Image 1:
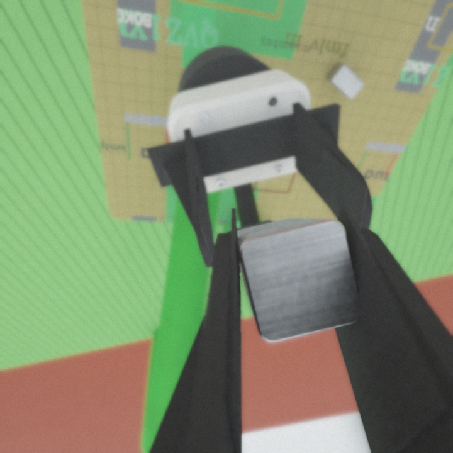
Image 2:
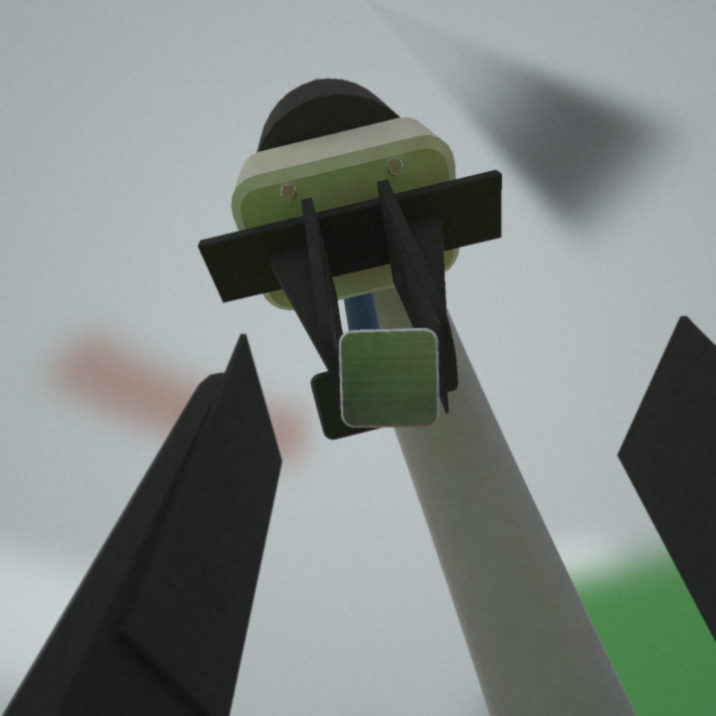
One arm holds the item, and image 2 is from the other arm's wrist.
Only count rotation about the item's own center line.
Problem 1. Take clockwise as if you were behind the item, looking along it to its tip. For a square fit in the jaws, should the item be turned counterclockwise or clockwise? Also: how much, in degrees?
11° clockwise

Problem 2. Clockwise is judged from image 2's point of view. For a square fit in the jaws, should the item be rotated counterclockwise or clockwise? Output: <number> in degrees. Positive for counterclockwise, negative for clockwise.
11

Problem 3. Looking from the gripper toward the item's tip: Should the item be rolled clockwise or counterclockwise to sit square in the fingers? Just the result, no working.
Clockwise

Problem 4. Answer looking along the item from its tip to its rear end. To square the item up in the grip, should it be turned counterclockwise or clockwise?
Counterclockwise
